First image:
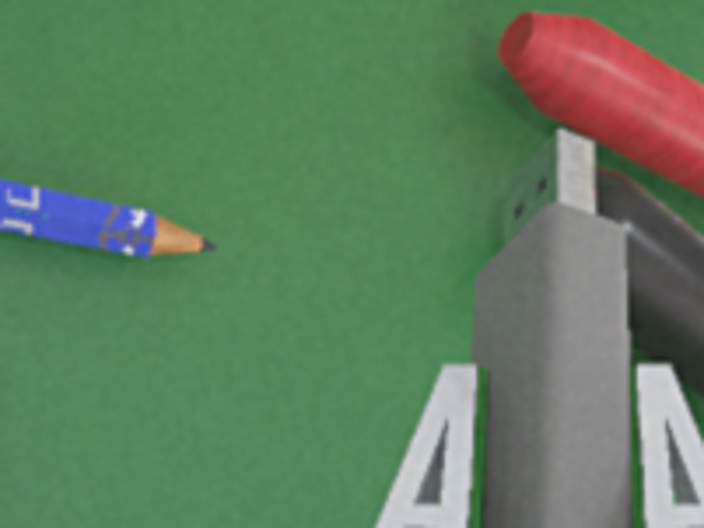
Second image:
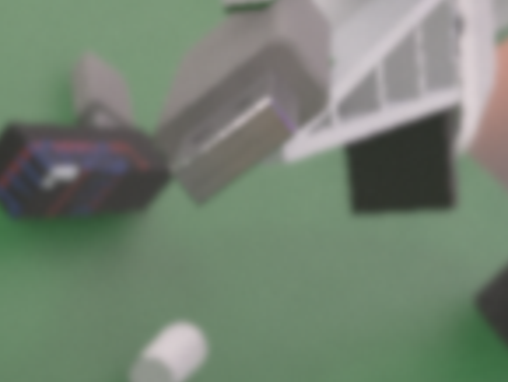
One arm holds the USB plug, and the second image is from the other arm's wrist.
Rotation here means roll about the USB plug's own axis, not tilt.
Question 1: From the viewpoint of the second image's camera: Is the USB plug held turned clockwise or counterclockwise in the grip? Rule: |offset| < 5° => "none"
counterclockwise
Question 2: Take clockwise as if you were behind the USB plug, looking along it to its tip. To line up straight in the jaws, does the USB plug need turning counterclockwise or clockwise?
counterclockwise
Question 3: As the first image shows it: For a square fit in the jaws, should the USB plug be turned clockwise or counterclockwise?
counterclockwise
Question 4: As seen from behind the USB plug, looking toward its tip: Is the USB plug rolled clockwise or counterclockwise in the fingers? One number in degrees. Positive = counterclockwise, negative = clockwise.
-30
